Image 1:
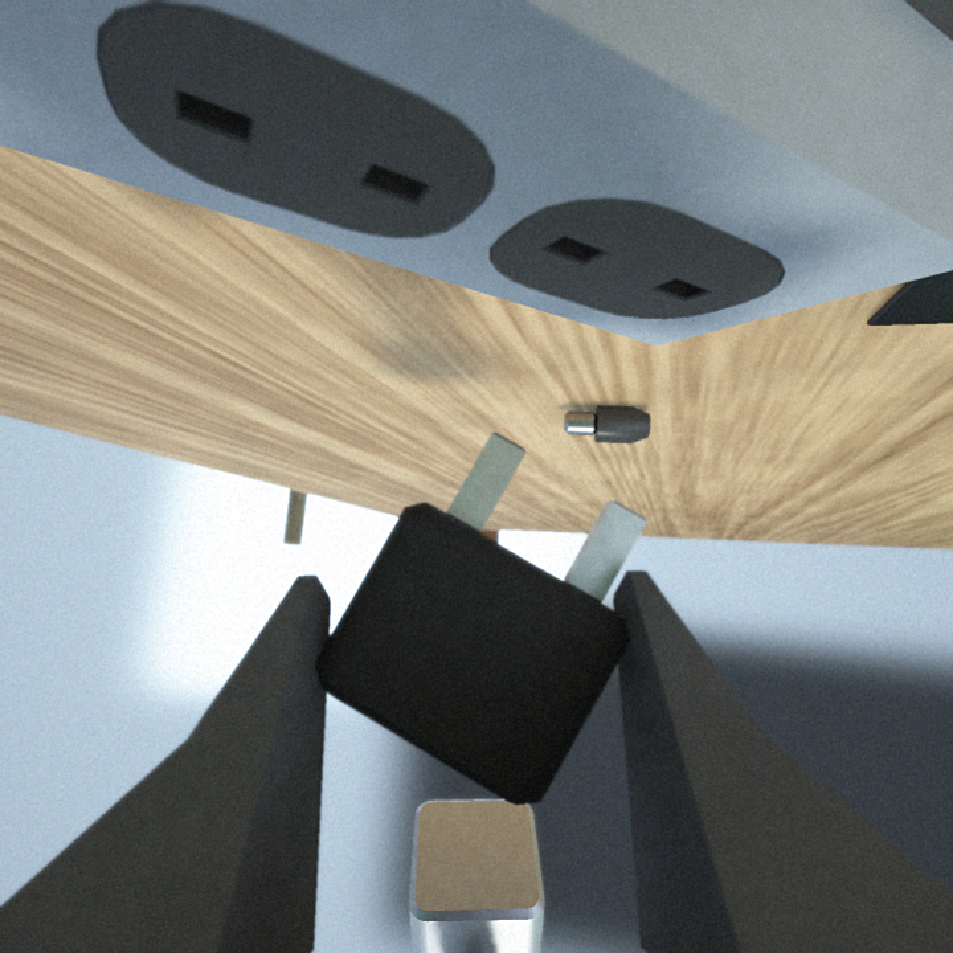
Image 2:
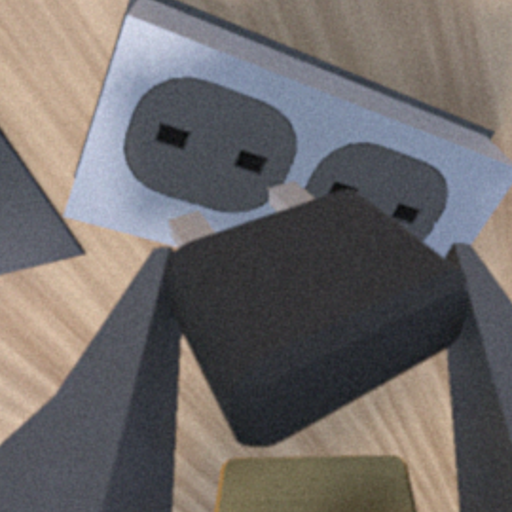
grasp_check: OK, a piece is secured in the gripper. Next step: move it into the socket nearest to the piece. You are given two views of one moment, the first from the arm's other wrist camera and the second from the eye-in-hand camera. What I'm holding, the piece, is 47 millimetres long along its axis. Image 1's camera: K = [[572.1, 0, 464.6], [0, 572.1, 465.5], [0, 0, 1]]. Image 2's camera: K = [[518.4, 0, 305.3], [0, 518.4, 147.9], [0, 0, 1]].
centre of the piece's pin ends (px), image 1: [568, 474]
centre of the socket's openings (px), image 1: [630, 271]
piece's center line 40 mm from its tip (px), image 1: [445, 692]
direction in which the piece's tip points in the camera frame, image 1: [0.50, -0.86, 0.05]
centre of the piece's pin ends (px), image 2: [234, 206]
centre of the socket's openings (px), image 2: [212, 150]
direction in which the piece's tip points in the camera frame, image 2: [-0.51, -0.38, 0.77]
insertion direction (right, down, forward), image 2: [-0.14, -0.44, 0.89]
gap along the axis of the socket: 33.5 mm
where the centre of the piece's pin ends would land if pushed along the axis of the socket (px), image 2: [231, 138]
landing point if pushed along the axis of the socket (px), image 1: [593, 275]
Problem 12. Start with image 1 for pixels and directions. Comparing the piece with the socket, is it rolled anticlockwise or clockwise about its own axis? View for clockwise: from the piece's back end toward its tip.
anticlockwise
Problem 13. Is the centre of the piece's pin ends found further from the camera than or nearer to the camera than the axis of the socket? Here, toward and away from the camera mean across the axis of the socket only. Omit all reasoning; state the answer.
further
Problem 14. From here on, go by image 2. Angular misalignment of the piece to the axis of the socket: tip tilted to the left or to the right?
left
